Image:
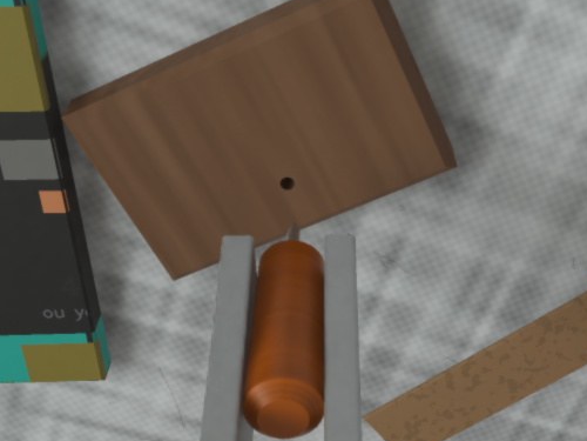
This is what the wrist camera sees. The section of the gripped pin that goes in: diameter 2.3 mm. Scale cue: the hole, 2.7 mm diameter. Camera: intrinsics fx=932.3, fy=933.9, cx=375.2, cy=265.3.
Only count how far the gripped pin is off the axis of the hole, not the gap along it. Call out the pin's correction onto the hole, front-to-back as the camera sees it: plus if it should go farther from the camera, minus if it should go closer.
-0.8 mm

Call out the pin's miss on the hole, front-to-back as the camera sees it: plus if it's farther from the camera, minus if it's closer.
+0.8 mm

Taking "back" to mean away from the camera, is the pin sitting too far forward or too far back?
too far back

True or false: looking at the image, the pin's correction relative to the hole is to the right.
False

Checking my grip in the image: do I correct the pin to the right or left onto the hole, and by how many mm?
Left, 1.8 mm

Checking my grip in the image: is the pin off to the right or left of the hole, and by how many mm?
Right, 1.8 mm
